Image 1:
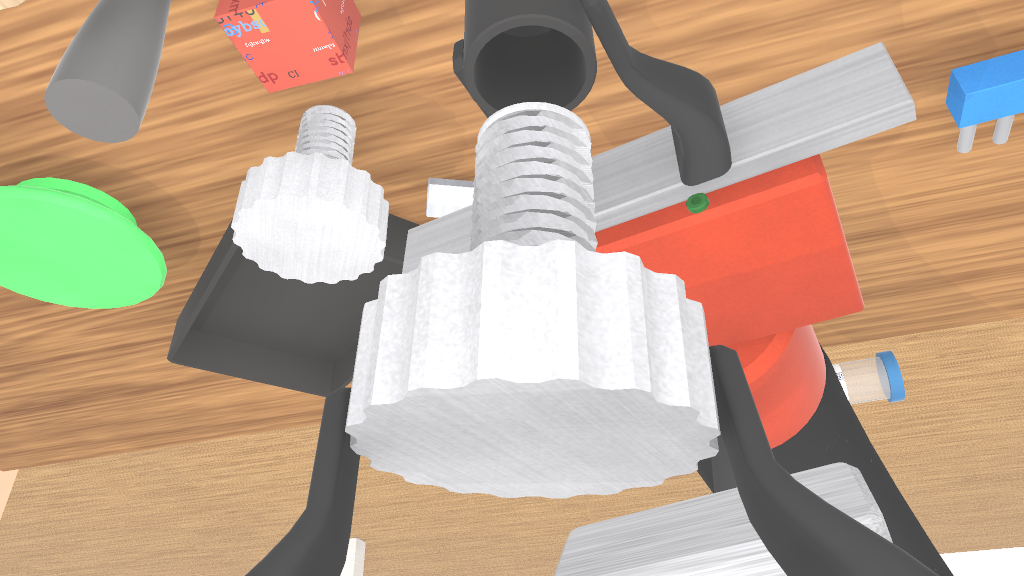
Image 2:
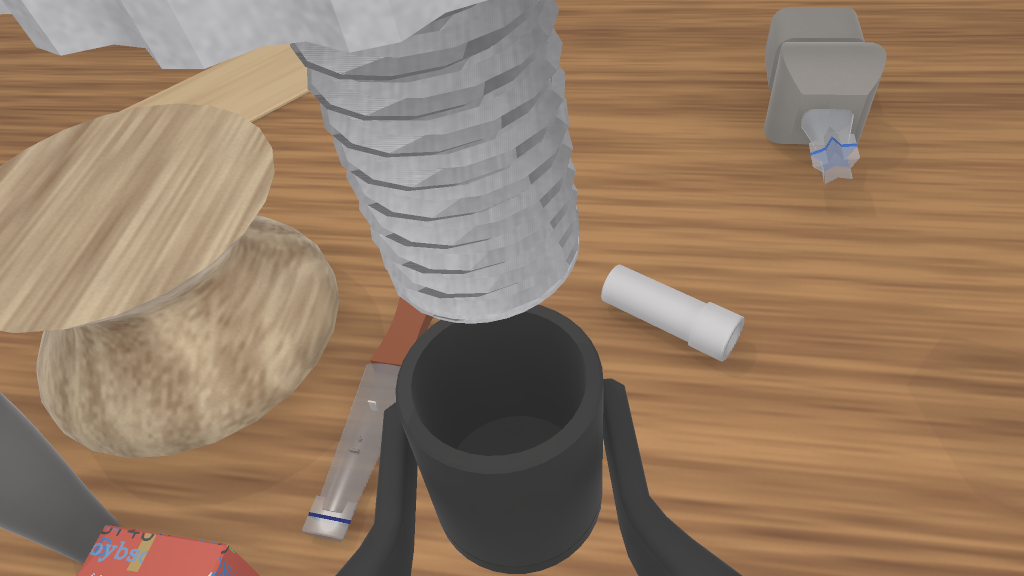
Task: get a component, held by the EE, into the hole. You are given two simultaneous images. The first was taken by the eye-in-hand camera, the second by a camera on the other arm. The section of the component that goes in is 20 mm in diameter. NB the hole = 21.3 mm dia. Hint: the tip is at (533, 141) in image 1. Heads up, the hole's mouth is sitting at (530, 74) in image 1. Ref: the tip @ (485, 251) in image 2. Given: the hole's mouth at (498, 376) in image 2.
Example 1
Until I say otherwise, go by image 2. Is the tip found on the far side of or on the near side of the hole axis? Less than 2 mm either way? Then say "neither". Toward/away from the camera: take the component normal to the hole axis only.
neither
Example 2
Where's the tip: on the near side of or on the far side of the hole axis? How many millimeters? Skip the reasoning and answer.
Far side, 1.5 mm
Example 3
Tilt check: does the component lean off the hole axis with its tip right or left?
Right
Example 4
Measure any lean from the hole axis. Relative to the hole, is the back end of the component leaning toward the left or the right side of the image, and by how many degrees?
Toward the left side, 4 degrees
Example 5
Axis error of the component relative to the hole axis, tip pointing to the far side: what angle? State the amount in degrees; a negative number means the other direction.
1
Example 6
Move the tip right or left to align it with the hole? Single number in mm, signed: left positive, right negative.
1.0
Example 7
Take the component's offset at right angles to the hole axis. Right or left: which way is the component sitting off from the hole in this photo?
right
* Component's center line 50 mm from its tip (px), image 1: (531, 422)
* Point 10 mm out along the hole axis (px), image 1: (531, 111)
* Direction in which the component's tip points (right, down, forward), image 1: [0.02, -0.86, 0.51]
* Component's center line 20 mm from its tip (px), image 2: (440, 81)
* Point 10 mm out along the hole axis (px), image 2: (488, 324)
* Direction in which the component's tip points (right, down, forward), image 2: [0.15, 0.64, 0.75]
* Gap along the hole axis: 19.6 mm
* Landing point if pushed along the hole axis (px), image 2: (504, 365)
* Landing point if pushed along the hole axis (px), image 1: (529, 66)
